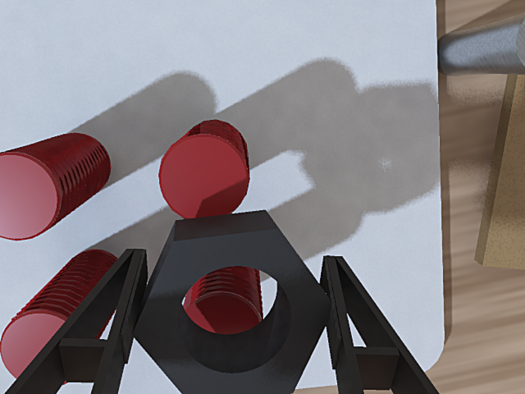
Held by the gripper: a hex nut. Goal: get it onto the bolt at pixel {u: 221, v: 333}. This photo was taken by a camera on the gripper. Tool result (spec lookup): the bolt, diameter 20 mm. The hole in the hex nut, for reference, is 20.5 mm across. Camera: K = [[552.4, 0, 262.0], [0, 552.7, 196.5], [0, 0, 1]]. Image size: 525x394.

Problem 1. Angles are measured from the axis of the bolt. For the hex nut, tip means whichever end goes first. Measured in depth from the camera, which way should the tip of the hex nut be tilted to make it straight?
Toward the camera
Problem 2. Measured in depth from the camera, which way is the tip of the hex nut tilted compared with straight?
Away from the camera
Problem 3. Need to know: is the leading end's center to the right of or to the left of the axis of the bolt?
Right
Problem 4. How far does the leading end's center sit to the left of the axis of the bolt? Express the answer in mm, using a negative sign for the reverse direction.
-0.9
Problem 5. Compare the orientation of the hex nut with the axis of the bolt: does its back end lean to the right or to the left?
Right
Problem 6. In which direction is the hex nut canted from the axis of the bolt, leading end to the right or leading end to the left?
Left
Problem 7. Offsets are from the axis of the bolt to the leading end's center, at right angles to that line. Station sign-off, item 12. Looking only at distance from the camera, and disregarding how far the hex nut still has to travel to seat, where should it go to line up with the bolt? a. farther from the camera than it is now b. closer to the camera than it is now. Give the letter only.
a
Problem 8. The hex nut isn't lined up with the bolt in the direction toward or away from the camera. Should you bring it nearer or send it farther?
Farther
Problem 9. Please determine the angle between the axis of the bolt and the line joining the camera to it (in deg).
25
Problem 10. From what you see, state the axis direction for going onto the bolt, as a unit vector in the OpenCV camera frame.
[-0.04, -0.20, 0.98]
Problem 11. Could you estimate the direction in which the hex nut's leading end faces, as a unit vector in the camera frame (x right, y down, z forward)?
[-0.13, -0.18, 0.98]
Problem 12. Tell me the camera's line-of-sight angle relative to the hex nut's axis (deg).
20
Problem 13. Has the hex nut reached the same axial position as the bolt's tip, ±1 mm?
No
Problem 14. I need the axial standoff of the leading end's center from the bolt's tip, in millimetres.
6.2
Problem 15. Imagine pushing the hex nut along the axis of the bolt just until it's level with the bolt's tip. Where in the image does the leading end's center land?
(229, 278)
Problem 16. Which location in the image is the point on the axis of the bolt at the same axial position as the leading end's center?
(220, 346)
